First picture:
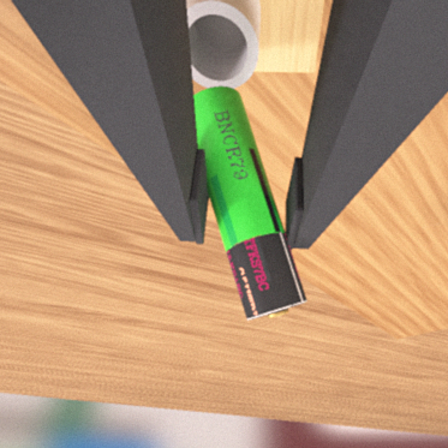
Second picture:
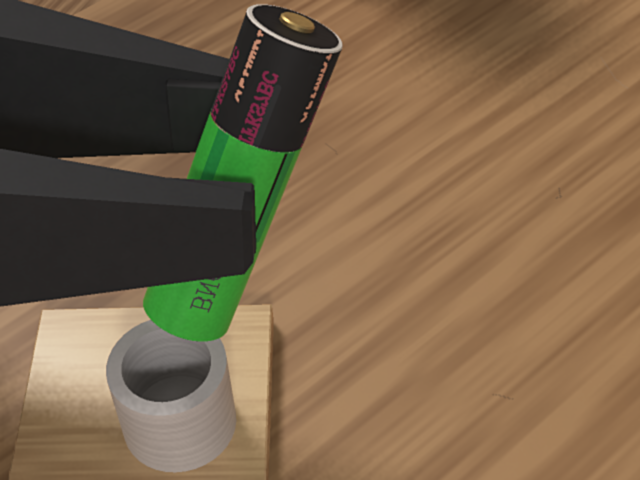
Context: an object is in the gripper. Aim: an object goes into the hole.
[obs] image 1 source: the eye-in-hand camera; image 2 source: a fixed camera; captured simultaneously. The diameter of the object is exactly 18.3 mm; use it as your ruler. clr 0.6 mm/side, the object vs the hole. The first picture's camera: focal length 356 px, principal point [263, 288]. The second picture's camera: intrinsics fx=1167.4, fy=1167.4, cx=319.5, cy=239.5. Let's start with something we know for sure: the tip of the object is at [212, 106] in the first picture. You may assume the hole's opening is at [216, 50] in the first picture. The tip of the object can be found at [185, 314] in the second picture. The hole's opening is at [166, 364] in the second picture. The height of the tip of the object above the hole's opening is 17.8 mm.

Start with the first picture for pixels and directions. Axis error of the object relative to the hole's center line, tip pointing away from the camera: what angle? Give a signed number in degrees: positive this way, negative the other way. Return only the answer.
-19
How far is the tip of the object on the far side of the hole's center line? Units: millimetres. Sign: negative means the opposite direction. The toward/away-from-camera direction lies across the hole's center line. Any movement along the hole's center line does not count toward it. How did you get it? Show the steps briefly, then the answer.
The first picture: tip at [212, 106], hole at [216, 50]
The second picture: tip at [185, 314], hole at [166, 364]
Let g be the gap along the axis, d the offset away from the first picture's camera, and s the offset to the right in the first picture
s ≈ 1.2 mm
In the first picture it looks 14.2 mm out along the axis: 0.48 g + 0.87 d - 0.01 s = 14.2
In the second picture it looks 8.8 mm out along the axis: 0.59 g - 0.4 d + 0.7 s = 8.8
Solving: g = 17.9 mm, d = 6.5 mm
Answer: 6.5
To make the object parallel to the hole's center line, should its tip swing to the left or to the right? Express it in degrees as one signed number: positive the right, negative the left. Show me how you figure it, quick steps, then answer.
Tip at [212, 106]
50 mm back along its center line: [261, 262]
If it were straight, that would be at [193, 241]
The difference has a component of 77.2 px to the right
At about 3.77 px/mm, that's 77.2 / 3.77 = 20.5 mm
Its tail end leans asin(20.5 / 50) = 24° that way, so its tip points to the left
Answer: 24
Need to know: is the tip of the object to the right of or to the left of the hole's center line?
Right
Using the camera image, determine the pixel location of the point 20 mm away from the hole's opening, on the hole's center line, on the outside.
[210, 90]
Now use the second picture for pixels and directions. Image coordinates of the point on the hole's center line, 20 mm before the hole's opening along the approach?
[152, 307]
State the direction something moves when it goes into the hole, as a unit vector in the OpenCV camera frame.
[0.04, 0.66, 0.75]
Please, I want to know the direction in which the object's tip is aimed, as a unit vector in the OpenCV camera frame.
[-0.35, 0.82, 0.45]
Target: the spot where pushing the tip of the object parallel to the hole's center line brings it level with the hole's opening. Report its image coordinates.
[195, 365]
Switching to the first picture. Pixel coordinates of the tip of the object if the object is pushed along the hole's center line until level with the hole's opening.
[217, 71]
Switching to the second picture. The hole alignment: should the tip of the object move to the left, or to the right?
Left
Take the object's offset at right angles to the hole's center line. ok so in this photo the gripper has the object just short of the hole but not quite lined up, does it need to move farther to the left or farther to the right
farther to the left
